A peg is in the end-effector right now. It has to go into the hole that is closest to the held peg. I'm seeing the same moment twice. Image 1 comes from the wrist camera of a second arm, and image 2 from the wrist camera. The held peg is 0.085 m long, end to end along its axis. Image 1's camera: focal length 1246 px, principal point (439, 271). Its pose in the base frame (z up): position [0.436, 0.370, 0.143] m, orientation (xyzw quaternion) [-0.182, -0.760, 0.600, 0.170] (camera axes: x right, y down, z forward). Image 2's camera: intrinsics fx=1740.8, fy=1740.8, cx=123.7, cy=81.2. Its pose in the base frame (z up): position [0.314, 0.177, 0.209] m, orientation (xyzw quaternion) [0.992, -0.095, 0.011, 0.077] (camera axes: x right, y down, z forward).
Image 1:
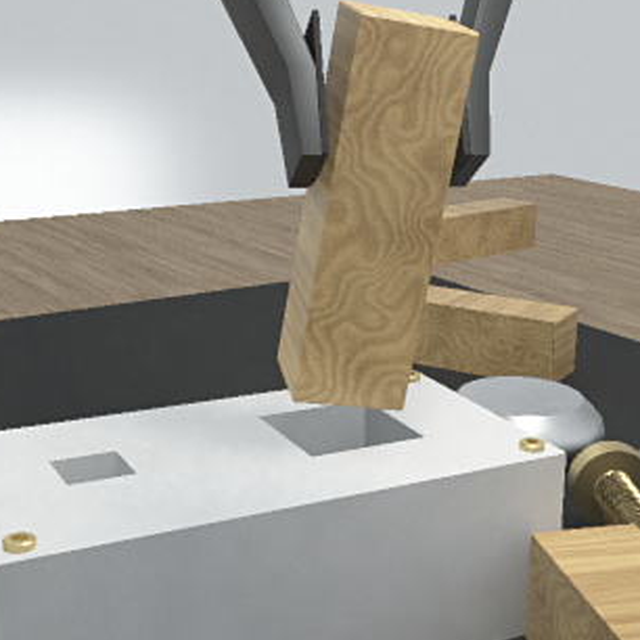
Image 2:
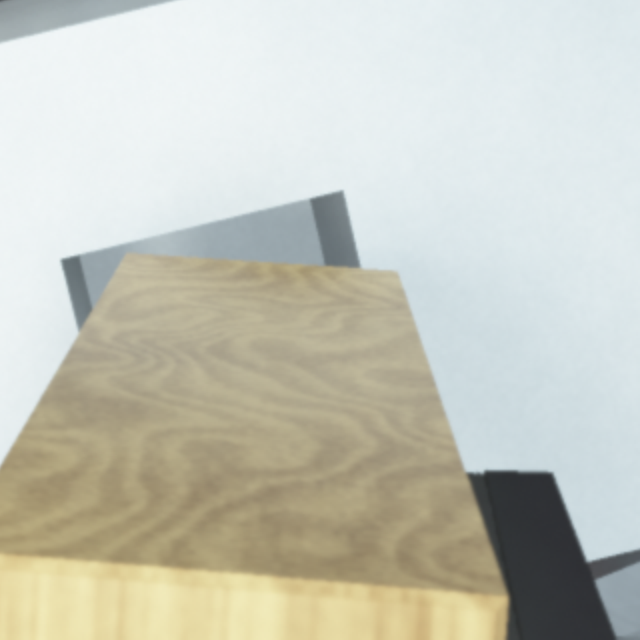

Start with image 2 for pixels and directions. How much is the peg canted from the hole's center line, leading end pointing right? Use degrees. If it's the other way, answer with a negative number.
+6
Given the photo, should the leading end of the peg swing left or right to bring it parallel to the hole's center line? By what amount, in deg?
6° left
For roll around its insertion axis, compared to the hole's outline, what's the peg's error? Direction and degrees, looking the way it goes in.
Clockwise 16°
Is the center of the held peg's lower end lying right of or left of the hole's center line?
right
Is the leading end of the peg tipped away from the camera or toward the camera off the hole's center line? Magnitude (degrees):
7° away
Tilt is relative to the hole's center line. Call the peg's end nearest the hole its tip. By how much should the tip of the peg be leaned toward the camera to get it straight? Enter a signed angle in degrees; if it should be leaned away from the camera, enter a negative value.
7°
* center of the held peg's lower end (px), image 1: (338, 385)
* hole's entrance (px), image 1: (340, 426)
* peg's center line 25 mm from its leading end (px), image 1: (357, 282)
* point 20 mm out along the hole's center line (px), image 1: (342, 343)
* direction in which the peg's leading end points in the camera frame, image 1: [-0.19, 0.95, 0.26]
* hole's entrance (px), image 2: (234, 360)
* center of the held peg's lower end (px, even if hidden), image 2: (253, 393)
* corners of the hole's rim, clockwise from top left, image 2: (59, 258), (343, 189), (404, 460), (128, 527)
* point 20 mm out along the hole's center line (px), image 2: (256, 430)
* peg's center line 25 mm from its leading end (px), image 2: (246, 469)
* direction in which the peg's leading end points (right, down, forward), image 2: [0.10, -0.06, 0.99]
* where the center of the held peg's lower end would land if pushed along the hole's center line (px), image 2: (242, 360)
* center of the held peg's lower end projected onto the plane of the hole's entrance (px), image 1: (337, 427)
